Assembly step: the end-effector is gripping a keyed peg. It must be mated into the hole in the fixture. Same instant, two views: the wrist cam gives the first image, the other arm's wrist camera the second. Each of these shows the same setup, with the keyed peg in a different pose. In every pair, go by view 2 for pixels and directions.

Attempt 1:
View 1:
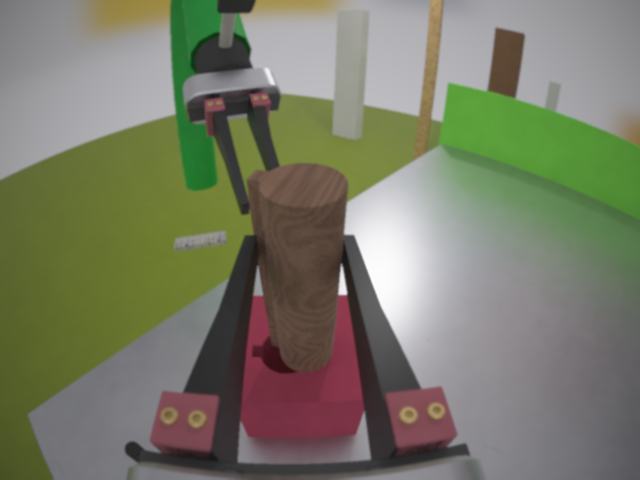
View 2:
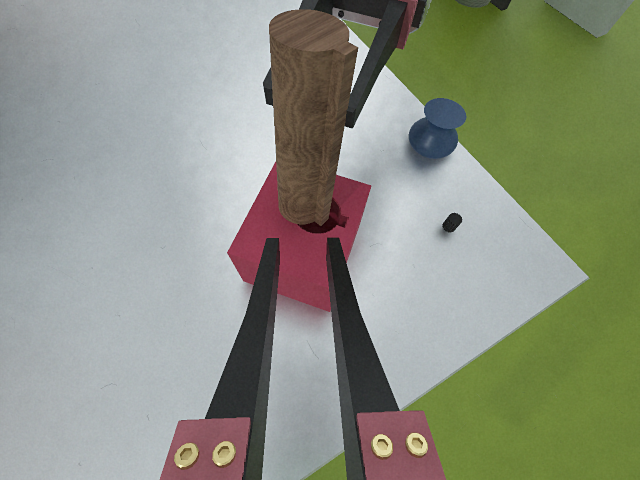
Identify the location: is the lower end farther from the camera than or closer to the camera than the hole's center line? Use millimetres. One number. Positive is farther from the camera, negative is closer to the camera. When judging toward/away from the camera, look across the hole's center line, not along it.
5.6
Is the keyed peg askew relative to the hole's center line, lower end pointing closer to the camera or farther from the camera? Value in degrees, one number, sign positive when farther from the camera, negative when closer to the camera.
-5
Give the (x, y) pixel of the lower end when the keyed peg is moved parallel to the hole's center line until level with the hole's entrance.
(301, 206)

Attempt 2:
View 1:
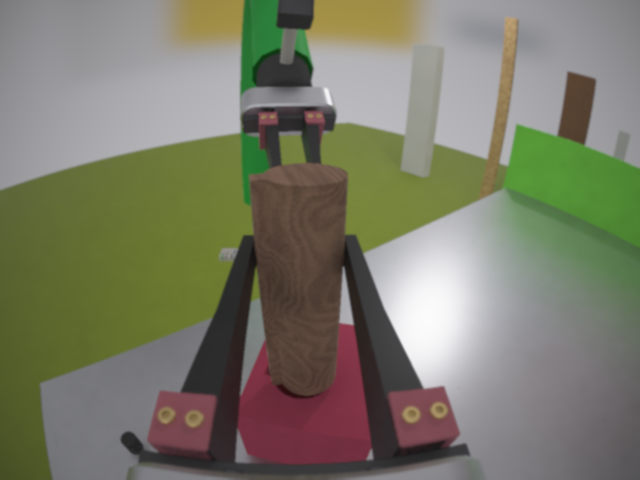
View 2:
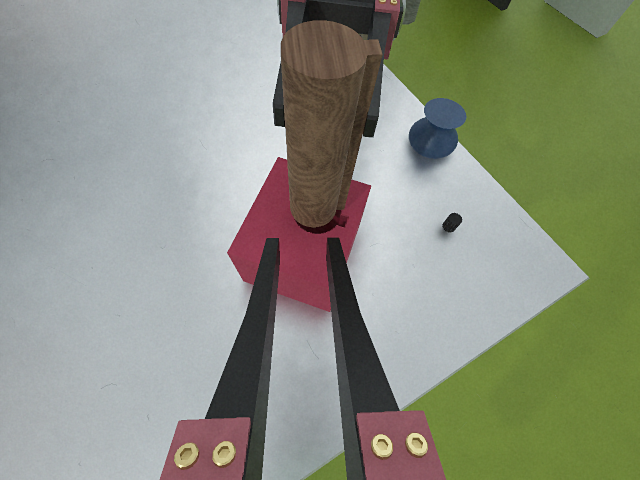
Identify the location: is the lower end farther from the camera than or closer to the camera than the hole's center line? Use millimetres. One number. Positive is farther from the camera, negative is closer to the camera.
2.3
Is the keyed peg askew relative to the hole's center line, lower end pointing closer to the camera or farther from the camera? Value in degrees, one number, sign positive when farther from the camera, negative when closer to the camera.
2
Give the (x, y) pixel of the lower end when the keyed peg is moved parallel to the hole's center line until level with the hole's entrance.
(313, 210)

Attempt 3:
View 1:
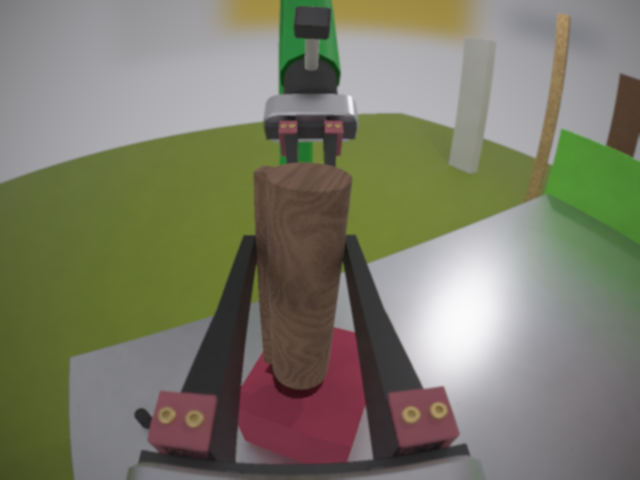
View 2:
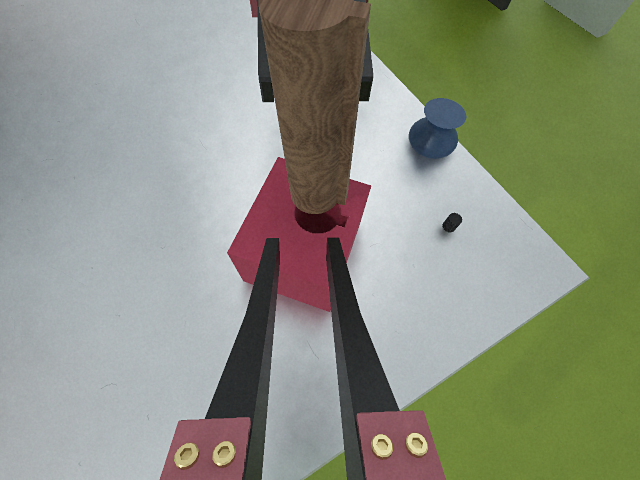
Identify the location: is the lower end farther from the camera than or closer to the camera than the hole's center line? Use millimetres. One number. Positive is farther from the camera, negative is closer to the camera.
5.5
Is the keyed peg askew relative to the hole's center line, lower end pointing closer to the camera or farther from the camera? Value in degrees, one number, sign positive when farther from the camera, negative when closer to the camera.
1
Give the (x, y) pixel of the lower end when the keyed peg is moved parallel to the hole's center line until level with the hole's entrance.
(314, 207)

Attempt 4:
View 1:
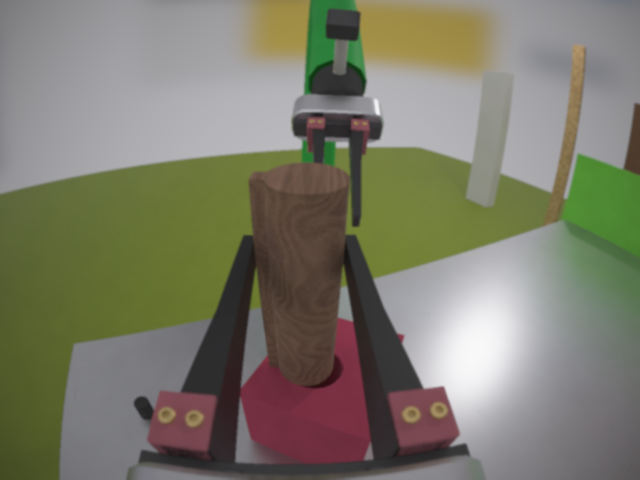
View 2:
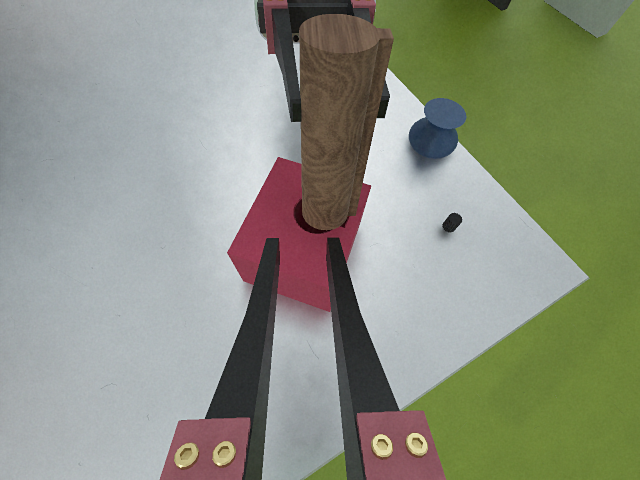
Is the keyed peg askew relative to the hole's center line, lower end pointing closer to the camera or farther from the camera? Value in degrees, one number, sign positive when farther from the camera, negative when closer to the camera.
-7
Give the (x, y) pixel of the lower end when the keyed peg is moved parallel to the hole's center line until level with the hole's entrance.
(324, 212)

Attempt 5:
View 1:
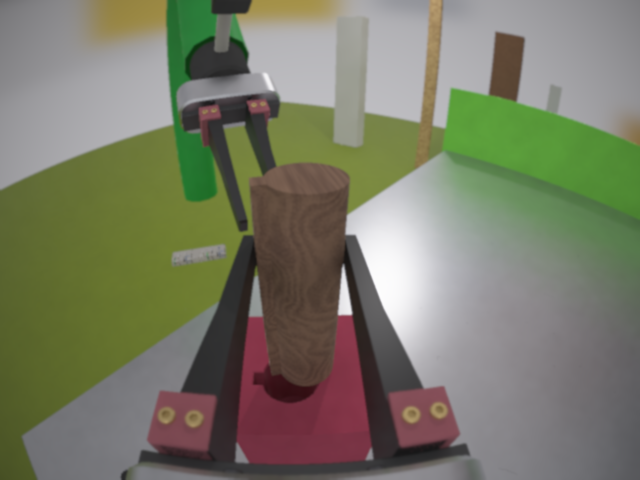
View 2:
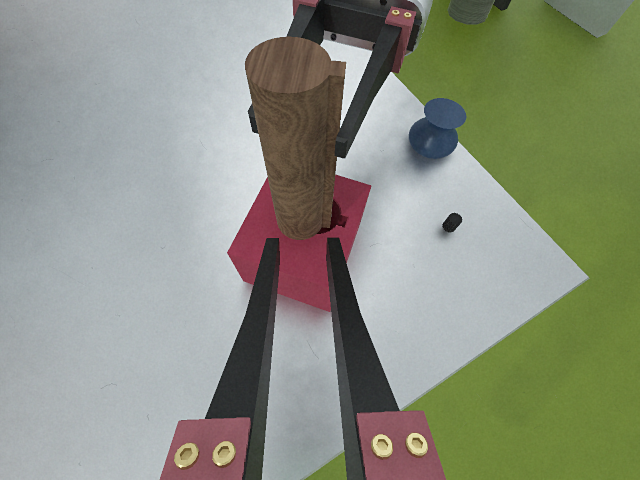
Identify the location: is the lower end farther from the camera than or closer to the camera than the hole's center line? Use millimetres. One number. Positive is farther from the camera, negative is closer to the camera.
-7.5
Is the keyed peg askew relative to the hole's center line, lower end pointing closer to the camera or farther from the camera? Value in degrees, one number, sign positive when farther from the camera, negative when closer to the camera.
0
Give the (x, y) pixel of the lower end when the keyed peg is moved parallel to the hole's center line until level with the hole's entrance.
(300, 219)
